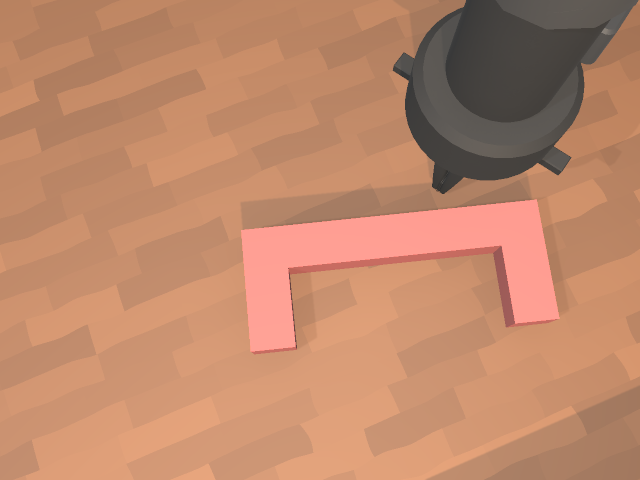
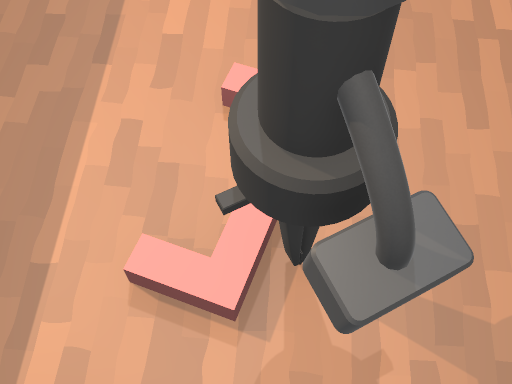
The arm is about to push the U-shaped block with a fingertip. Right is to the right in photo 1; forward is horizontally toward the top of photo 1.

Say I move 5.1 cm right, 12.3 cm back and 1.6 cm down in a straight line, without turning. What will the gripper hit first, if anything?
The U-shaped block
